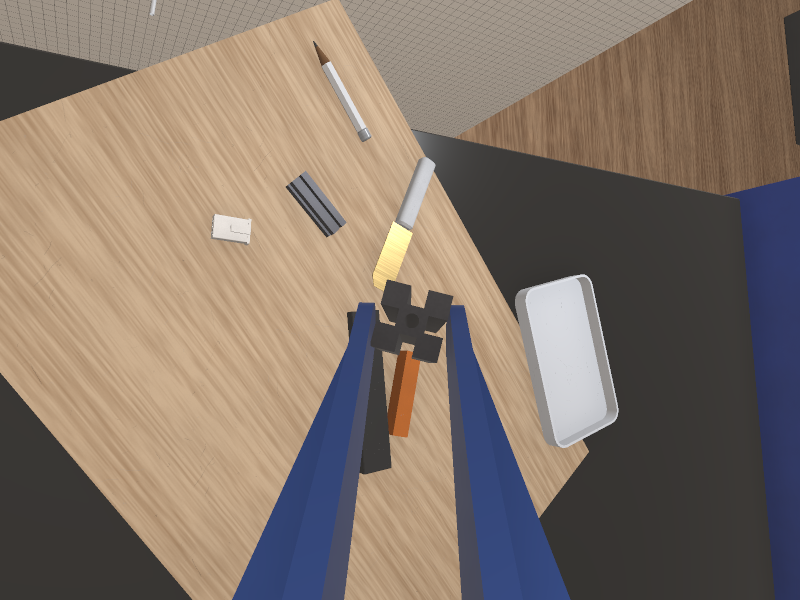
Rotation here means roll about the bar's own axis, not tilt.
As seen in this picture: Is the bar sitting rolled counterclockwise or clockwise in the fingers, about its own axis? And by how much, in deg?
clockwise, 13°

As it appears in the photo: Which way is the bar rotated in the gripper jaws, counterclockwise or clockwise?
clockwise

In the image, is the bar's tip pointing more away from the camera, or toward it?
away

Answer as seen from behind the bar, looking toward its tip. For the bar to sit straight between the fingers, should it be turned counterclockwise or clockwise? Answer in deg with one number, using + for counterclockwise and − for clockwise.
13
